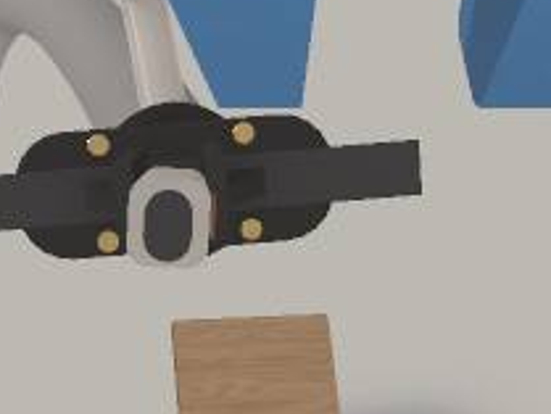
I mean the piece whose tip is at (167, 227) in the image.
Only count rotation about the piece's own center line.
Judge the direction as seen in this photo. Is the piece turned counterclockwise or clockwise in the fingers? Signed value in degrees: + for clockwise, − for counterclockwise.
+8
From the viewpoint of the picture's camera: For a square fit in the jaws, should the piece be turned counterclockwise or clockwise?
counterclockwise
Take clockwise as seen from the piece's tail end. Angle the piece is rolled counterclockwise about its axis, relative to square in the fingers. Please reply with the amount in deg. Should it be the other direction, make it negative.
+8
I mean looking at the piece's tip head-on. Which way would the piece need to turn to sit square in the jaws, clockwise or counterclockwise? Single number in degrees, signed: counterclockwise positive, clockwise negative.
+8
